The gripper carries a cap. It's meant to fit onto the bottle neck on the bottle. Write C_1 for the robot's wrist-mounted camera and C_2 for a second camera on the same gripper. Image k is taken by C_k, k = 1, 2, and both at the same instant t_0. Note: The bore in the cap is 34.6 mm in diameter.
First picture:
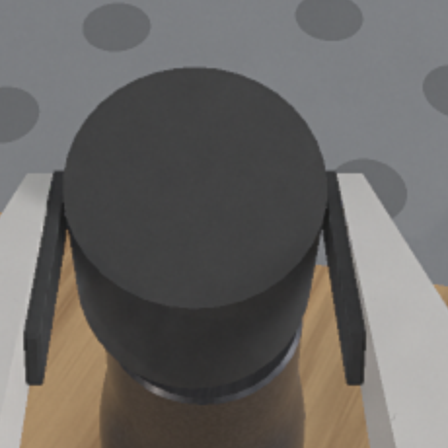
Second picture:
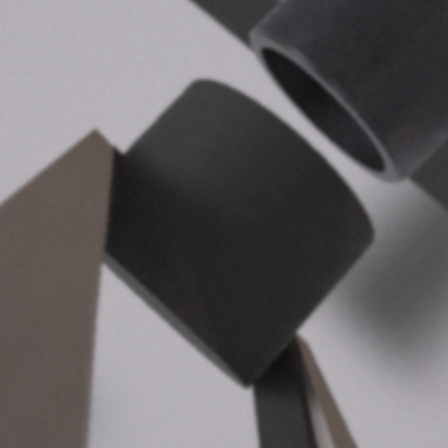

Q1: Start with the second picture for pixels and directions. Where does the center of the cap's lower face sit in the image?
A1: (279, 164)
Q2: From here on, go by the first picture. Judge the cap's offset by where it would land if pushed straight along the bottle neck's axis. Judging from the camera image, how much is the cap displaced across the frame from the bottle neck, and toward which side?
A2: 1.5 mm toward the left
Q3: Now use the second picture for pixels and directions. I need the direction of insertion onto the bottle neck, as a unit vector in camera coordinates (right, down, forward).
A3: [0.72, -0.70, 0.03]
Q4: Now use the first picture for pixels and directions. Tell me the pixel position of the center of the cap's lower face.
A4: (194, 268)
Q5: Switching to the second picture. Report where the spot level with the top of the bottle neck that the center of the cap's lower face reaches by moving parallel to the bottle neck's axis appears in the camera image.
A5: (327, 117)
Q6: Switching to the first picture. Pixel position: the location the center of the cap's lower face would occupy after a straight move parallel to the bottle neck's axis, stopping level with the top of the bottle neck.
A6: (194, 306)
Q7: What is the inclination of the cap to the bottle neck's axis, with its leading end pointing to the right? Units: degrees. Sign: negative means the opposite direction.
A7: 0
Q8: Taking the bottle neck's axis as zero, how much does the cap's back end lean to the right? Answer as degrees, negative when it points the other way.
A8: 0
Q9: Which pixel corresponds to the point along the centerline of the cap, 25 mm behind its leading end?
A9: (194, 192)
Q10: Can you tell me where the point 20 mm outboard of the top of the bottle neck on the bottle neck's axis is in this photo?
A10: (203, 231)
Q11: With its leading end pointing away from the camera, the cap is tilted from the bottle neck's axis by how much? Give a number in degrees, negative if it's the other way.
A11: +10
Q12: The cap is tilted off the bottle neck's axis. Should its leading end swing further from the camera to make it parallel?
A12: no
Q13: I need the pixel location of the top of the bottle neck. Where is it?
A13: (203, 306)
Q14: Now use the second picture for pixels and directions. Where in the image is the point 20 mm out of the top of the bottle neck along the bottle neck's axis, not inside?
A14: (229, 200)
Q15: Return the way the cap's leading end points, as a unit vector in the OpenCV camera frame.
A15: [0.67, -0.72, 0.19]
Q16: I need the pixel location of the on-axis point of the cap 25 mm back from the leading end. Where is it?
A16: (170, 284)
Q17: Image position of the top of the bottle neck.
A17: (321, 110)
